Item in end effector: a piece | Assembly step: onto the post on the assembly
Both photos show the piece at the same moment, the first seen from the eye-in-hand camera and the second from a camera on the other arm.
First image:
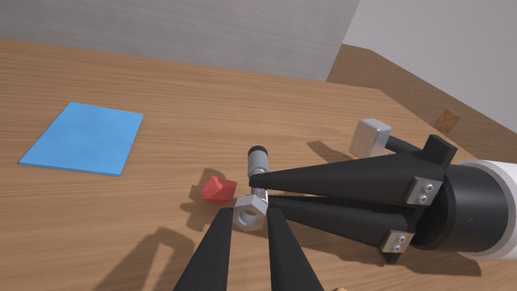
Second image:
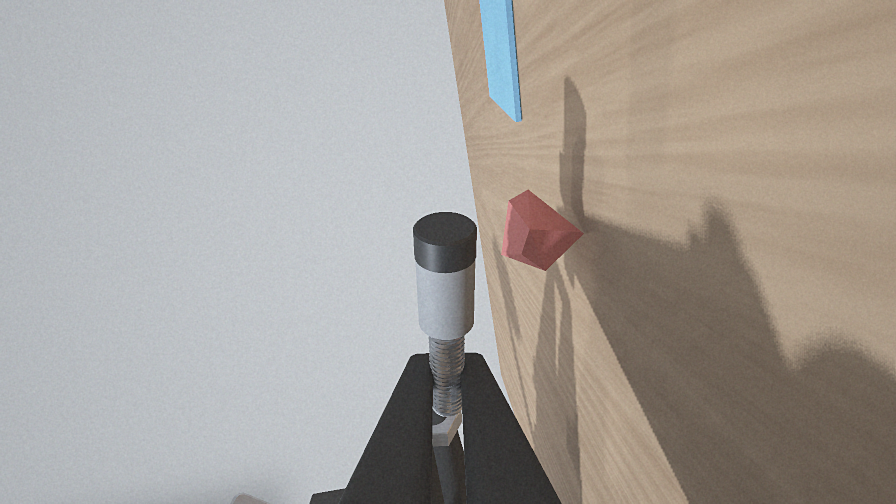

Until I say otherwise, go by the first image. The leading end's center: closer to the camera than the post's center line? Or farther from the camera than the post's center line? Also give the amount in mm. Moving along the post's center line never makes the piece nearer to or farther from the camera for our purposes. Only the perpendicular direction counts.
Closer, 5.8 mm
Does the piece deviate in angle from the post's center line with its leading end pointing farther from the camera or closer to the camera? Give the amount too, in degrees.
0°
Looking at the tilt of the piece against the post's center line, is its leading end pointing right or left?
Right
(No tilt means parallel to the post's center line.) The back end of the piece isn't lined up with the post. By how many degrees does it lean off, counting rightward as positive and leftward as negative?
-11°
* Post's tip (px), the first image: (259, 205)
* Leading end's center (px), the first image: (251, 207)
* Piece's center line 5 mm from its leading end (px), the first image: (249, 213)
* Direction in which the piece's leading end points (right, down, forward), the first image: [0.17, -0.44, 0.88]
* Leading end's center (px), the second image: (432, 410)
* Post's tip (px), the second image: (447, 404)
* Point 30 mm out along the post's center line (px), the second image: (448, 464)
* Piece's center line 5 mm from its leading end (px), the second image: (433, 417)
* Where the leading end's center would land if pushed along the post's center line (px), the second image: (431, 390)
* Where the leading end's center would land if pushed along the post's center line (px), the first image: (251, 197)
